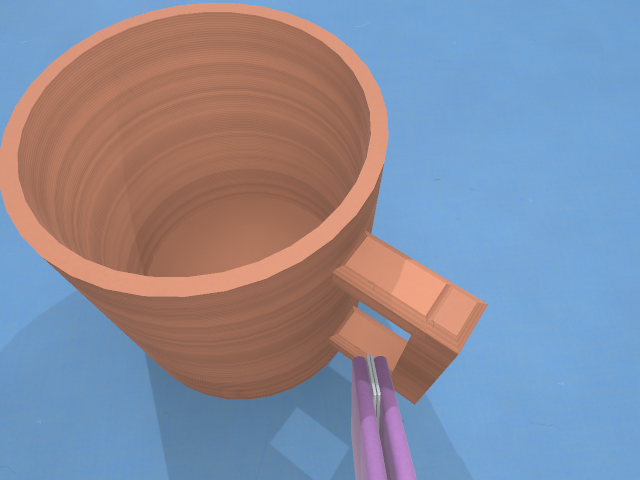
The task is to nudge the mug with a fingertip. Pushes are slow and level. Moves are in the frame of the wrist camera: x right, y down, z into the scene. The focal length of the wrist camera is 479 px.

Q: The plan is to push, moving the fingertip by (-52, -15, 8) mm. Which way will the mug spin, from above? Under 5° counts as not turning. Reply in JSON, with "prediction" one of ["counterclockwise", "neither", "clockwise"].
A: {"prediction": "clockwise"}

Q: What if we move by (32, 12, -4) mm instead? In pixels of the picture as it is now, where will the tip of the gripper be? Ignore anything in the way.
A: (510, 455)

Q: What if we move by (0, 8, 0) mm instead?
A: (368, 430)

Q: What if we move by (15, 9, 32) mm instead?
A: (407, 390)

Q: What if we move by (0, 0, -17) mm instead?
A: (376, 424)

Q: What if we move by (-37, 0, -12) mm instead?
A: (198, 415)

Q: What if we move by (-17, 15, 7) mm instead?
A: (297, 445)
